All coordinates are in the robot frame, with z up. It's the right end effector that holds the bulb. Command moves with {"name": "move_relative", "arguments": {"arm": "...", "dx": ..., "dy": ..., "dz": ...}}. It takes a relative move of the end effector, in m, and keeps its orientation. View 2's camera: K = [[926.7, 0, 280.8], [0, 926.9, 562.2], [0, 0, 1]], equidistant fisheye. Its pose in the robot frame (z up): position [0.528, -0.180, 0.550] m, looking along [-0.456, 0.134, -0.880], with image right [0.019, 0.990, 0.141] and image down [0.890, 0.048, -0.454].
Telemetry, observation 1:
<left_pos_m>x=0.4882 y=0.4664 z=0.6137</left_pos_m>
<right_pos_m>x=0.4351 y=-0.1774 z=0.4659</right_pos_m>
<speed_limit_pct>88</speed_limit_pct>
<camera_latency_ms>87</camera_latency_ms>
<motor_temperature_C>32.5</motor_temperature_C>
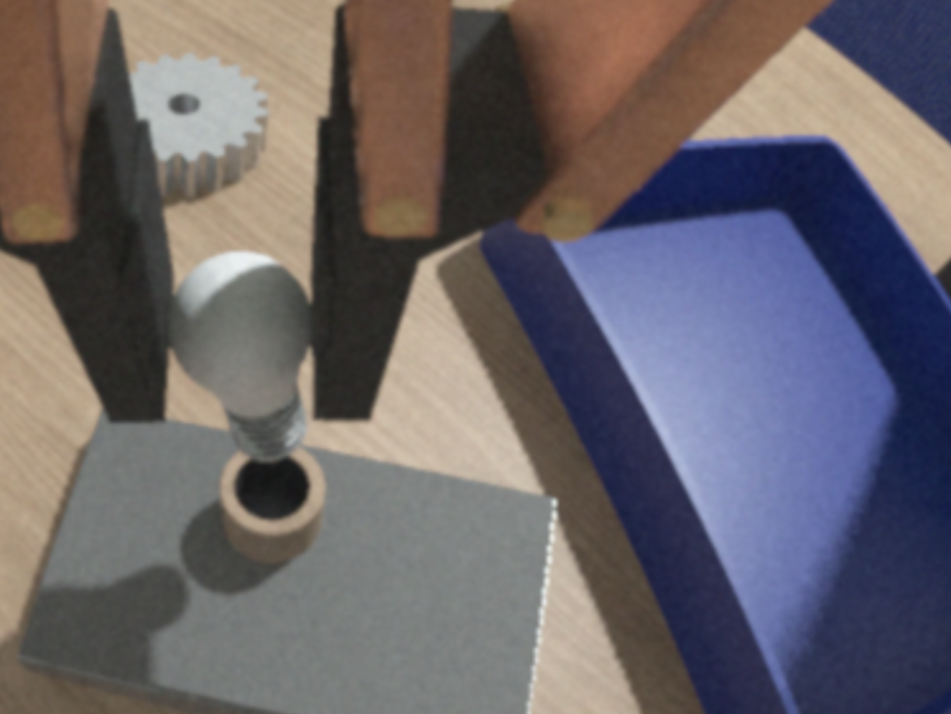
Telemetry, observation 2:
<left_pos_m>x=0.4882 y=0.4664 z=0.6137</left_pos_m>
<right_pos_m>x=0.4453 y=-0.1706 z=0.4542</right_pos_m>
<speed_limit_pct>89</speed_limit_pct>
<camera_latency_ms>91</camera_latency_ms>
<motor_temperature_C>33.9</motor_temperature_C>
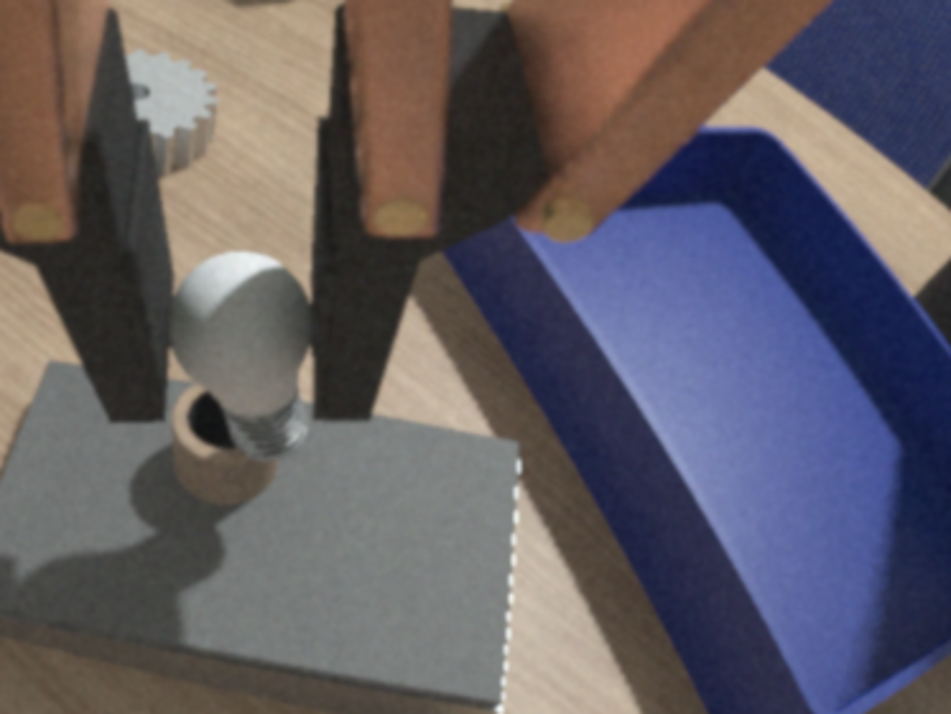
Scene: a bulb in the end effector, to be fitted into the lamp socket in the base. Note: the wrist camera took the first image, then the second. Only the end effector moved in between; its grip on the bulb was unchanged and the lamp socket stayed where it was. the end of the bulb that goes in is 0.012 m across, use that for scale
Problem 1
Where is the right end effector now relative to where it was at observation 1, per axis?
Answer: x=0.0102 y=0.0068 z=-0.0117
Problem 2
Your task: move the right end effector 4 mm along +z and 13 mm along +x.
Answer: {"name": "move_relative", "arguments": {"arm": "right", "dx": 0.0130, "dy": 0.0000, "dz": 0.0040}}
